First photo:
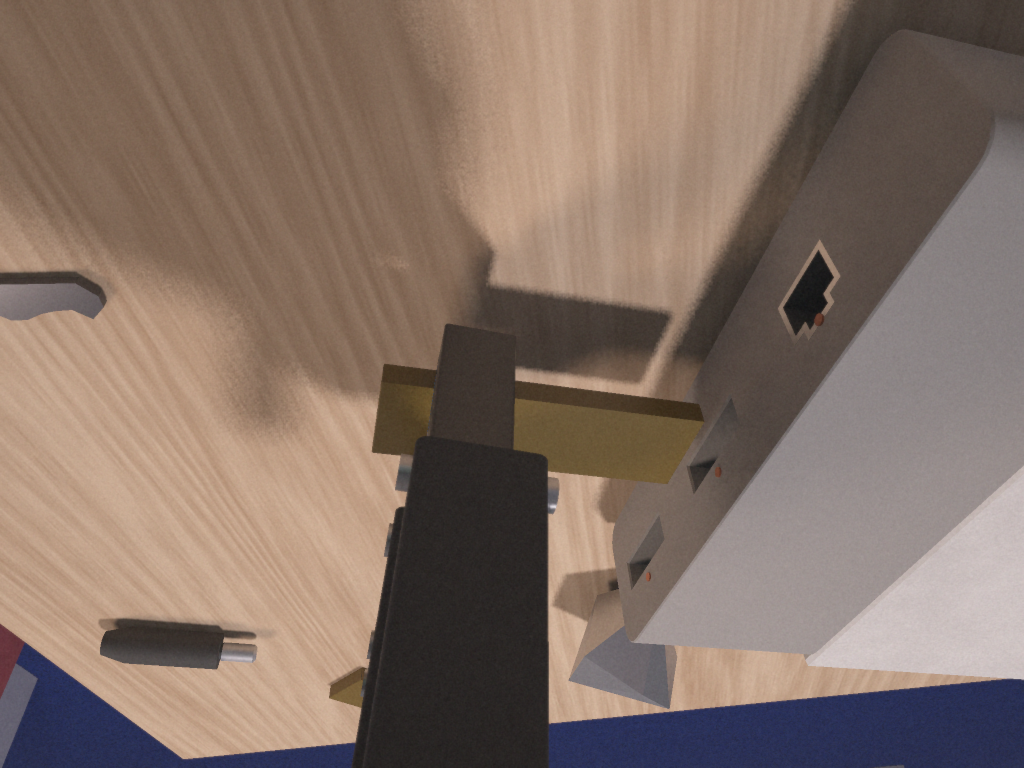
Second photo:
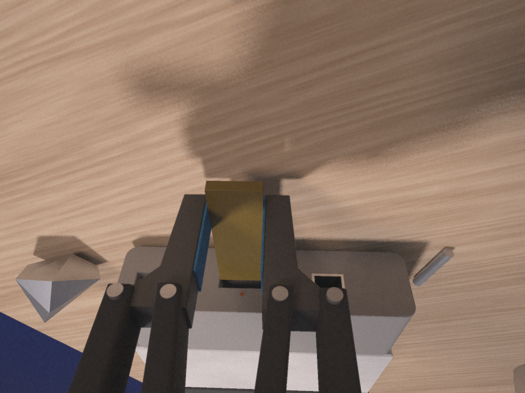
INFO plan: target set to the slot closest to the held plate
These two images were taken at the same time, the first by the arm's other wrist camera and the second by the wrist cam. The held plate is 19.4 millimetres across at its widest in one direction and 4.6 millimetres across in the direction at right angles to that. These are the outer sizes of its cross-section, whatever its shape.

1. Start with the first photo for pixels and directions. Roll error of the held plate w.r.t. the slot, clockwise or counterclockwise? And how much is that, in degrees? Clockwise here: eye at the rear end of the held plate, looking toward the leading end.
0 degrees
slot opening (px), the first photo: [711, 445]
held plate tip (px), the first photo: [683, 445]
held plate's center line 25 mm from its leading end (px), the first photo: [561, 431]
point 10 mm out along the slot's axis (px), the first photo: [664, 440]
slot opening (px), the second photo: [243, 281]
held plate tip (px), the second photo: [242, 275]
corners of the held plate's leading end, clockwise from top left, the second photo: [221, 270], [263, 271], [263, 280], [220, 279]
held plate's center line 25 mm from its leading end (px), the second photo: [239, 244]
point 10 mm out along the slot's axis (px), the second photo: [242, 269]
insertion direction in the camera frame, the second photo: [0.01, 0.66, 0.75]
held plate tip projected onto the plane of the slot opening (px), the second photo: [242, 282]
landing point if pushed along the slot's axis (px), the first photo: [711, 448]
